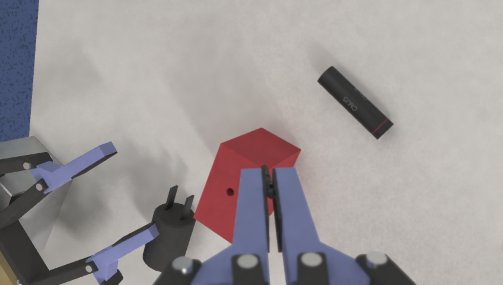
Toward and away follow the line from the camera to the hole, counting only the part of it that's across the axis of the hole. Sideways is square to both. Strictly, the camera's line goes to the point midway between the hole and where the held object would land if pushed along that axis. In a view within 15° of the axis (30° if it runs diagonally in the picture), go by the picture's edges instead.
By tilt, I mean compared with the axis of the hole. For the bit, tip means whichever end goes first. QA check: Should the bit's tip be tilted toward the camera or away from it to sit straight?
The tip should be tilted 28° toward the camera.
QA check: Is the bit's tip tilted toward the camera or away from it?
The tip is tilted 28° away from the camera.
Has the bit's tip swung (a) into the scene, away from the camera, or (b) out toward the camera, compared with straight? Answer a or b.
a
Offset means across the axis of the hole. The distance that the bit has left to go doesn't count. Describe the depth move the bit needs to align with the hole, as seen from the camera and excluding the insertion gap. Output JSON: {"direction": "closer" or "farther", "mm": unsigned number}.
{"direction": "farther", "mm": 23.6}
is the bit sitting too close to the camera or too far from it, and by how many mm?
too close to the camera, 23.6 mm
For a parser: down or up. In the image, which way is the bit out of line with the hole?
up
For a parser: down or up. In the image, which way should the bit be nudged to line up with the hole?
down
